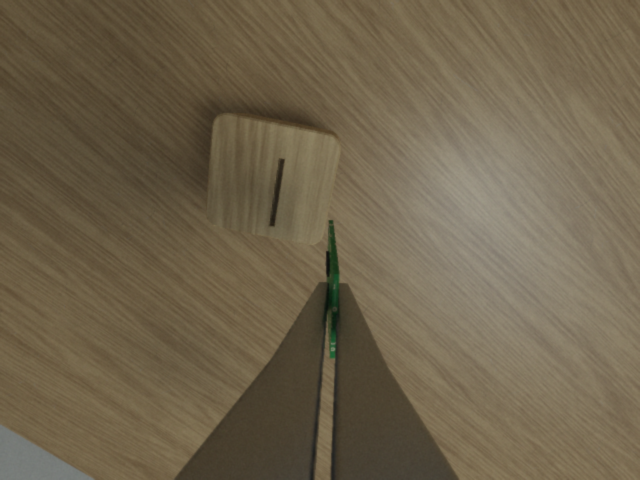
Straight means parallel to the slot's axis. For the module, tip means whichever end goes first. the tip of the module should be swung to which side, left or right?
right

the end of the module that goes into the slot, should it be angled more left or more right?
right

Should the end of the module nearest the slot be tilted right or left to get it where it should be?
right

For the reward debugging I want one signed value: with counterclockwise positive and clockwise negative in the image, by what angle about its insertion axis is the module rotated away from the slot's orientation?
10°

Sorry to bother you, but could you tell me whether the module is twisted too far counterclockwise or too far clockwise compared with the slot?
Counterclockwise

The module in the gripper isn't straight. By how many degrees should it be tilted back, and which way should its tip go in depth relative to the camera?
7°, tip away from the camera

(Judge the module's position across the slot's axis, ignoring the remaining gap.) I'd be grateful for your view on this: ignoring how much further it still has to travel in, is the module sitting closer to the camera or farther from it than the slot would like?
farther

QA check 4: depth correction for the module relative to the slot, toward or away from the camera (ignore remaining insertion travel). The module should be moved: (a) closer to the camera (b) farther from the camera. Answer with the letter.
a

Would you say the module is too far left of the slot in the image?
No

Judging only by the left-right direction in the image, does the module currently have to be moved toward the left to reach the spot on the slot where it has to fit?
Yes

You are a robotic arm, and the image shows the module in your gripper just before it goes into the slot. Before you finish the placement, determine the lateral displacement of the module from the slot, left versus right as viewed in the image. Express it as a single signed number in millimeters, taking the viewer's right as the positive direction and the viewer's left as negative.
+28.9 mm
